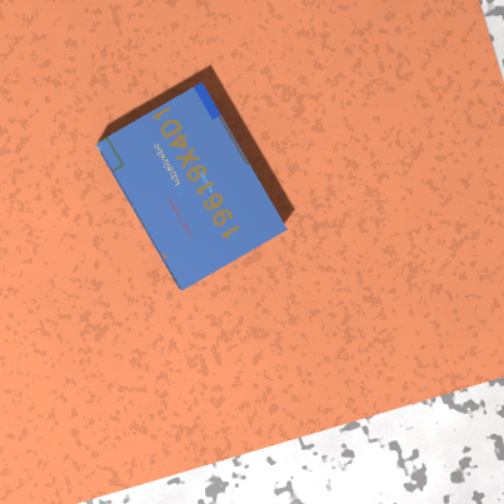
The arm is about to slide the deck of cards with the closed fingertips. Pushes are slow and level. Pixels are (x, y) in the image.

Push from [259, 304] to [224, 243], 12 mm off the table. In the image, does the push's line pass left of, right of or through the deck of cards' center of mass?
Through it

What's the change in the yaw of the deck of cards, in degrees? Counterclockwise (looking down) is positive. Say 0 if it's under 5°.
0
